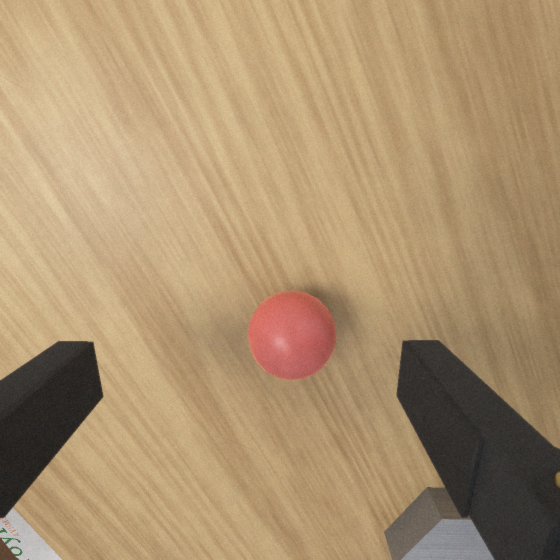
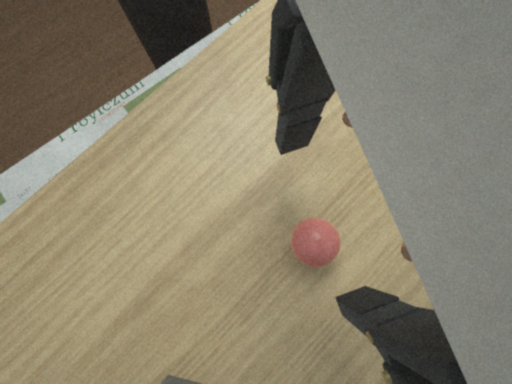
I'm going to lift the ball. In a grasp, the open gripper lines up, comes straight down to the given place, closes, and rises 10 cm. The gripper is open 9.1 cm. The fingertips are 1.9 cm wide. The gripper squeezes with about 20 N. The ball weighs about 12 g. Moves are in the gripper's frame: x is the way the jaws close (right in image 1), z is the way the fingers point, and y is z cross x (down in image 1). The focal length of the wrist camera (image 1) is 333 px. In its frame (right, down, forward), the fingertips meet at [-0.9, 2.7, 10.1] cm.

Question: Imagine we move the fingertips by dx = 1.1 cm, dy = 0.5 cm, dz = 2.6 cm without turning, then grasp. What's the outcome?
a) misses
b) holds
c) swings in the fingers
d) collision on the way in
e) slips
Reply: b

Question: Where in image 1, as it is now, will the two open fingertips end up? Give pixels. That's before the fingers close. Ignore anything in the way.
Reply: [165, 344] and [403, 343]

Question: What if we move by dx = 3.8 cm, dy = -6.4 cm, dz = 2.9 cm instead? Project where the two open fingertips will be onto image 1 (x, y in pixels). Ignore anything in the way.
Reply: [227, 150] and [503, 148]
